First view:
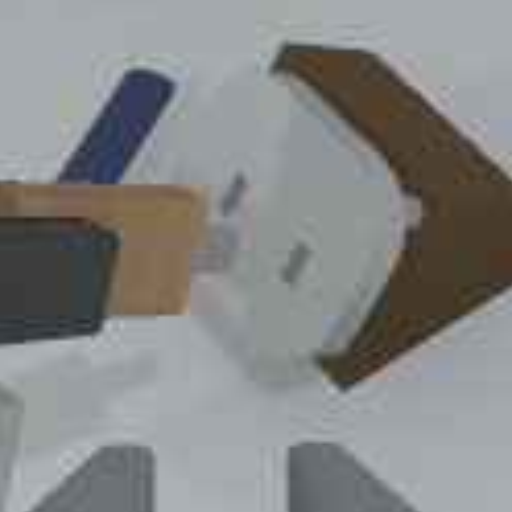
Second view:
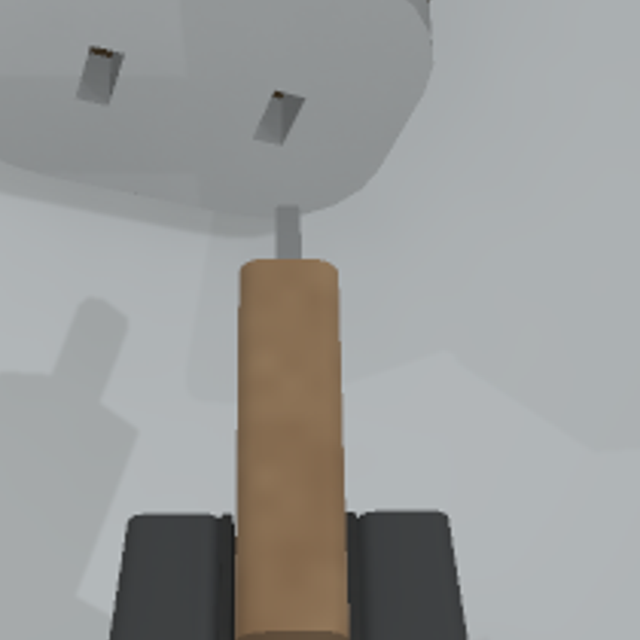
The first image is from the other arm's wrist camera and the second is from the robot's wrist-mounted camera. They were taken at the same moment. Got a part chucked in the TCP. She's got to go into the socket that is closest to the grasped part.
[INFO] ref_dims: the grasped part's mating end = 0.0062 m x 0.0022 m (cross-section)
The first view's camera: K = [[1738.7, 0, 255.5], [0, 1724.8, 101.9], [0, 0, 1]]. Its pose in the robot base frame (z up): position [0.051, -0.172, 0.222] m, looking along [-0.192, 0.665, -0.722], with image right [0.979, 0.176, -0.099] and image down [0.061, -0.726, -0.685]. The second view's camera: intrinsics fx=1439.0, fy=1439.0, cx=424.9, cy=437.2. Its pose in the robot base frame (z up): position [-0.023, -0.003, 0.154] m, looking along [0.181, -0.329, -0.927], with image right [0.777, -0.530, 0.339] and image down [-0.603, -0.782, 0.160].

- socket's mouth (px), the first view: (295, 263)
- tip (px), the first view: (231, 249)
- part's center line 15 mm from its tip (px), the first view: (151, 250)
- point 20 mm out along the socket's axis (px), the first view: (195, 265)
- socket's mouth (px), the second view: (278, 118)
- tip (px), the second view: (287, 224)
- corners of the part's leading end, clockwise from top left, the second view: (277, 205), (298, 206), (297, 242), (277, 242)
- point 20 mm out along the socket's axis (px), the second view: (279, 293)
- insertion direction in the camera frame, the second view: [-0.05, -0.87, 0.49]
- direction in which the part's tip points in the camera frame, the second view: [-0.05, -0.87, 0.49]
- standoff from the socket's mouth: 14 mm
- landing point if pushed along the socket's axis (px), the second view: (286, 100)
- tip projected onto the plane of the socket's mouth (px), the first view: (302, 249)
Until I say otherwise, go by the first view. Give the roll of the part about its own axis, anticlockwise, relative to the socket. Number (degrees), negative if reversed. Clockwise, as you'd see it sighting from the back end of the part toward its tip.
18
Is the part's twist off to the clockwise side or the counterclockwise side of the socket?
counterclockwise
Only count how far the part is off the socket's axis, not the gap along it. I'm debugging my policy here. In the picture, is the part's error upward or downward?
Upward
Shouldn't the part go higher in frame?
No
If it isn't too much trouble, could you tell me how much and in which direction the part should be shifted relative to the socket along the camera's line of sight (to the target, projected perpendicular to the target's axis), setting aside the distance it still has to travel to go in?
2 mm away from the camera
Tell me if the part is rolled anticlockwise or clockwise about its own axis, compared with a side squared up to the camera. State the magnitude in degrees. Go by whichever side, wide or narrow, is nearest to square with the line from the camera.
Hard to tell from this view: probably between 36 degrees clockwise and 3 degrees clockwise. A closer look or another angle would help.
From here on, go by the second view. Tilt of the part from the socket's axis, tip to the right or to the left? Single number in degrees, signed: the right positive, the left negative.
0
